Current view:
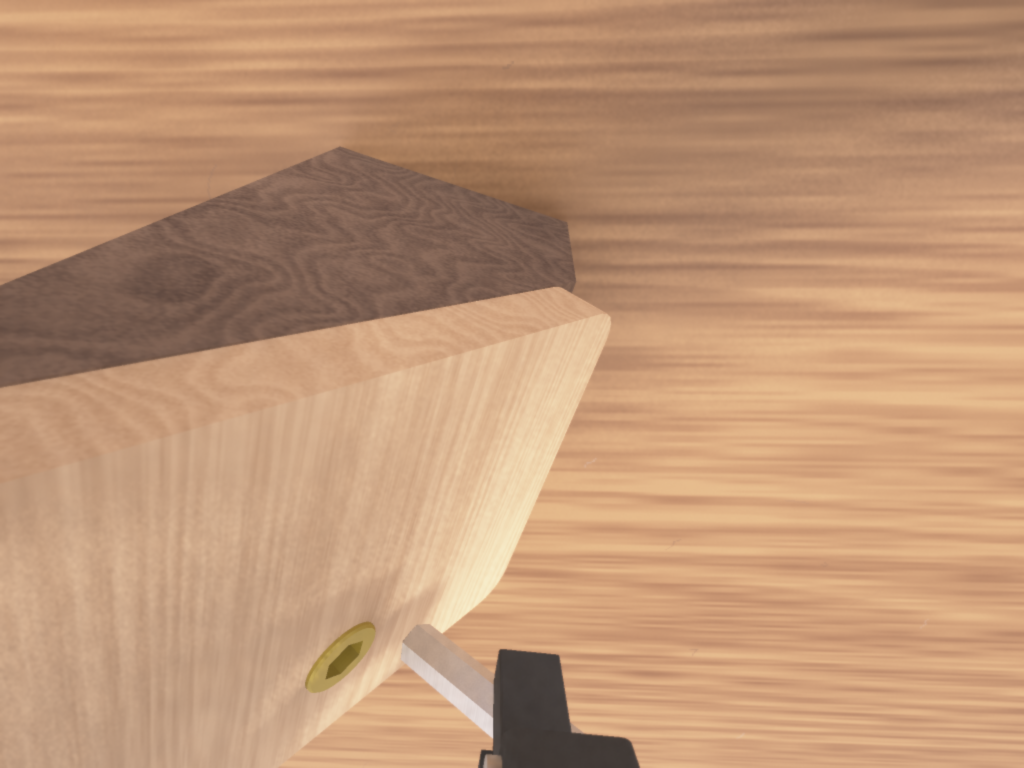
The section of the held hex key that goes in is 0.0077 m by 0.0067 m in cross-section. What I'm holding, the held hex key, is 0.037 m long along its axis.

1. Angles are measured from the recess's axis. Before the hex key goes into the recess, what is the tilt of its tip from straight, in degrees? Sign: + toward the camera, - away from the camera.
-12°
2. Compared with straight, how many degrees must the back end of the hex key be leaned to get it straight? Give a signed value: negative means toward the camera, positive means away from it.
+12°
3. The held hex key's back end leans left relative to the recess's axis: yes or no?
No
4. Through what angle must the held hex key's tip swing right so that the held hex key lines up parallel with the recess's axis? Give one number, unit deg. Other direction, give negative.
5
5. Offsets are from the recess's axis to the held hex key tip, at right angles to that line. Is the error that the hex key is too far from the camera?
Yes
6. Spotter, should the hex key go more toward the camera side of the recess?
Yes
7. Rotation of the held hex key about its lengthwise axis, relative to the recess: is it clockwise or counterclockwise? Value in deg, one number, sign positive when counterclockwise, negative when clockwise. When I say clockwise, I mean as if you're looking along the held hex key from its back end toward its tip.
-2
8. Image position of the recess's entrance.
(344, 659)
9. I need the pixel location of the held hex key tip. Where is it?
(413, 639)
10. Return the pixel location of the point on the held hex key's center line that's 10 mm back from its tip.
(452, 671)
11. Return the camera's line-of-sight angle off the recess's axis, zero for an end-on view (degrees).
70 deg
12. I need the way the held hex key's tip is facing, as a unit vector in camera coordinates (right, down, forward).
[-0.78, -0.32, 0.54]
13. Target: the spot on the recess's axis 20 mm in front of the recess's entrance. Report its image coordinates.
(424, 751)
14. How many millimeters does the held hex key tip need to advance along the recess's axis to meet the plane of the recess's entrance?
5 mm
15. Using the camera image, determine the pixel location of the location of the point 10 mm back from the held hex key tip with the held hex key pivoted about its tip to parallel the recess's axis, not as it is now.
(451, 679)
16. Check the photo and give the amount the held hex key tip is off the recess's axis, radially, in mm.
12 mm
